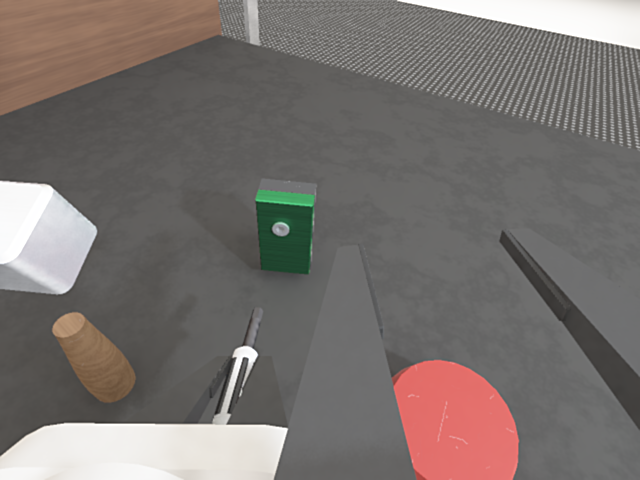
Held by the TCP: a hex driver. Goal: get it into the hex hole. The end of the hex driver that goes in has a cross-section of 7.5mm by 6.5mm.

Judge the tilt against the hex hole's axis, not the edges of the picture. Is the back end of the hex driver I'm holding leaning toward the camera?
Yes.
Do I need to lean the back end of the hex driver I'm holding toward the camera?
No.
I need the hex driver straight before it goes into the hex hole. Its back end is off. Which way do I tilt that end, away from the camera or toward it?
Away from the camera.
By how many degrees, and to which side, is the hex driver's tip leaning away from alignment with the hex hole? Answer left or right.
1.8 degrees, right
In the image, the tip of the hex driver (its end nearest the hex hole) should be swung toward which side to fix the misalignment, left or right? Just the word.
left
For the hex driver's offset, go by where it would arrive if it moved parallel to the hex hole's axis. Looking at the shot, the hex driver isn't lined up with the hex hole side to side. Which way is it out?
Left
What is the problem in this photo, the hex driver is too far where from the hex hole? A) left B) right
A
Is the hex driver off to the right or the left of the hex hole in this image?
The left
